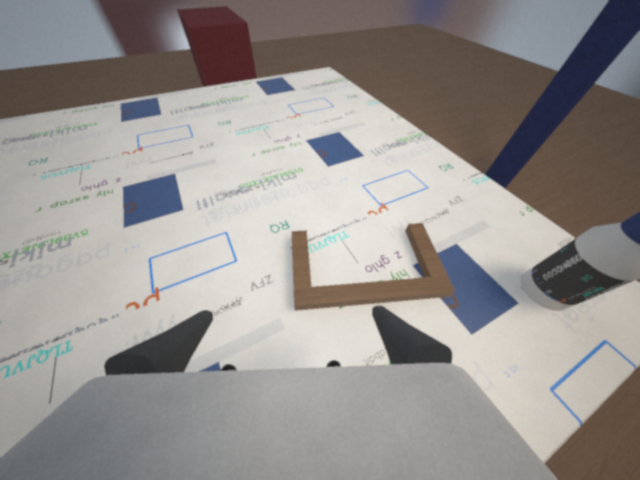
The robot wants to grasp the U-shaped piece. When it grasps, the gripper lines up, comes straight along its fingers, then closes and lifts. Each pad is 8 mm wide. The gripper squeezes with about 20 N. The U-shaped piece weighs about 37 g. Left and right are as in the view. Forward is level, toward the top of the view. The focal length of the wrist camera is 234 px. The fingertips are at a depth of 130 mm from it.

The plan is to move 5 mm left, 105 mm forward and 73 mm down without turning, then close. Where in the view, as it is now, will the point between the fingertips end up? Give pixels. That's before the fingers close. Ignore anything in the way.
(300, 240)

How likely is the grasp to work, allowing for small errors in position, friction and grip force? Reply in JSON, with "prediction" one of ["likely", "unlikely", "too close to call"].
{"prediction": "too close to call"}
